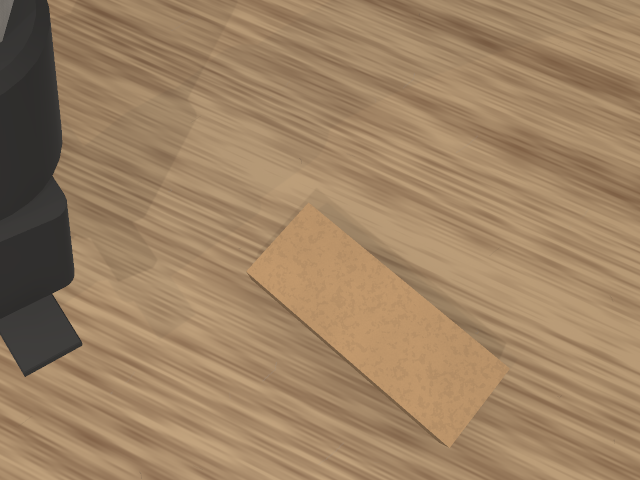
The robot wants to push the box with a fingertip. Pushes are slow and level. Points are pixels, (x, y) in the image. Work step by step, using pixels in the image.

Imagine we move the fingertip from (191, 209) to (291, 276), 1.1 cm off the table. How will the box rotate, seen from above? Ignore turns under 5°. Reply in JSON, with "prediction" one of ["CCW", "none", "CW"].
Center of mass: (373, 321)
Looking along the push, its line passes 0.4 cm right of the center of mass.
That leaves almost no lever to turn it.
Answer: {"prediction": "none"}
